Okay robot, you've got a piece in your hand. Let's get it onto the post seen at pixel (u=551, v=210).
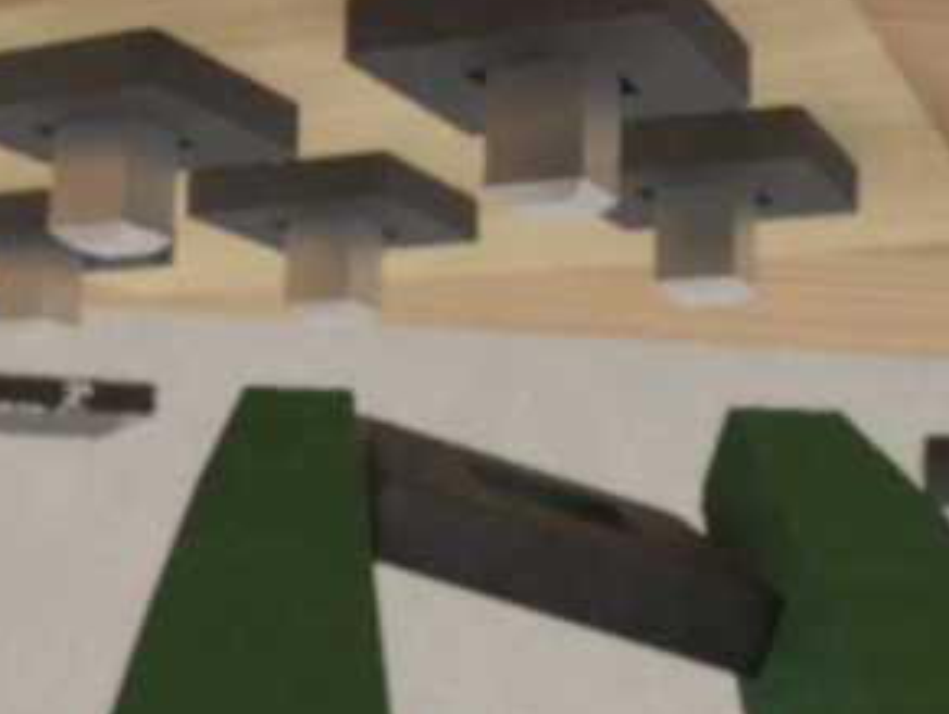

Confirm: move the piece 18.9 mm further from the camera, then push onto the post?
Not yet. Swing the piece's rear end 18 degrees to the right and 11 degrees nearer to the camera, pivoting on its leading end. Roll it 34 degrees anticlockwise, as seen from its rear end. Then make that move, and slide it straight on.

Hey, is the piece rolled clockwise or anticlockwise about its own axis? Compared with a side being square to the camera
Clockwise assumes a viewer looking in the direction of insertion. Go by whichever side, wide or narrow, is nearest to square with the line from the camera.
Clockwise

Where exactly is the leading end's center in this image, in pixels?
(551, 496)

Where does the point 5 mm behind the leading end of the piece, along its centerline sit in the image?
(527, 565)

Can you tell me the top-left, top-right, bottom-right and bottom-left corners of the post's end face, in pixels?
(505, 206), (572, 200), (596, 215), (531, 220)

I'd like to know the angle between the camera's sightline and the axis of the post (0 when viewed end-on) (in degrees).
77 degrees

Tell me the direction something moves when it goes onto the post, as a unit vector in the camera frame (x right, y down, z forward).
[0.04, -0.99, 0.15]

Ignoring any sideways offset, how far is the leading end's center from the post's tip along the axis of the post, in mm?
24.3 mm

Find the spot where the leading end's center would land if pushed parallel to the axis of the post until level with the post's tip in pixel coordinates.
(555, 150)

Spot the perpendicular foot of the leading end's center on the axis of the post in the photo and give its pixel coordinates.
(547, 510)
